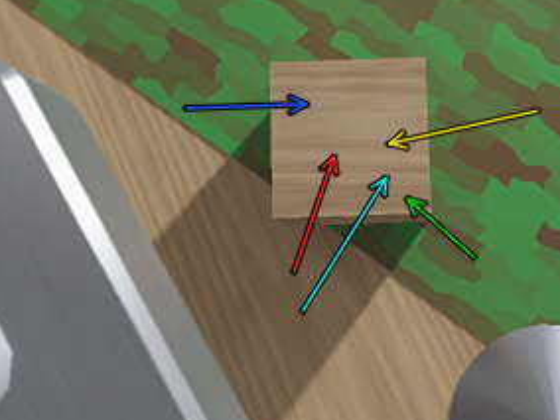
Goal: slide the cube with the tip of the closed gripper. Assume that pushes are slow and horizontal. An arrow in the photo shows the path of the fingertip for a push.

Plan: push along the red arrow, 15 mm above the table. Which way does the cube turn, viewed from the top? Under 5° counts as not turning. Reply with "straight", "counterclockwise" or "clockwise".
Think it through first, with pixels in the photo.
The push goes from (293, 272) to (334, 156).
In the photo, it goes mostly up.
The center of mass is at (353, 146). Projected to the push's height, it's at (355, 150).
The push's line passes left of the center of mass.
Pushing up, left of the center of mass, turns it clockwise.
Answer: clockwise
